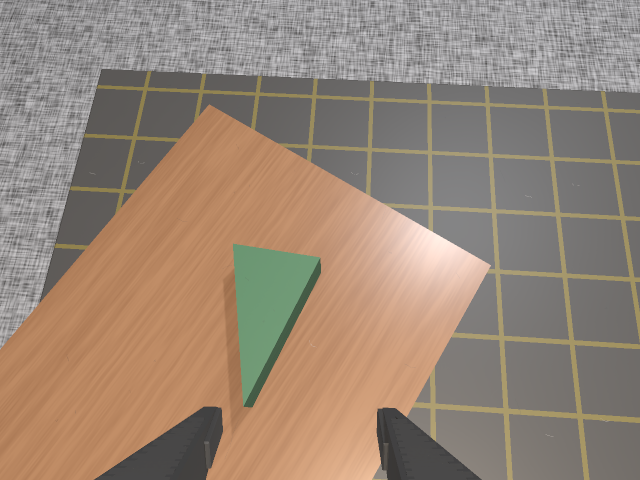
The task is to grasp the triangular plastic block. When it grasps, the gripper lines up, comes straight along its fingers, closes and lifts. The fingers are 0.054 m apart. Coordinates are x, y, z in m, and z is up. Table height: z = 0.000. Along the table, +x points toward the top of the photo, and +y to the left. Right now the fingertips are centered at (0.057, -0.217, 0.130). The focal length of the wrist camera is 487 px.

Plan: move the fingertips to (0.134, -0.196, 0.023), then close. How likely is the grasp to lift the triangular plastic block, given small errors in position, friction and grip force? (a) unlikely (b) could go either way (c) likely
c

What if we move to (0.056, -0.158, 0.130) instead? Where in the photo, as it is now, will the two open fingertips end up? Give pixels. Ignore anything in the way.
(53, 423) and (206, 424)

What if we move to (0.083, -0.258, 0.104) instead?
(336, 352) and (466, 353)
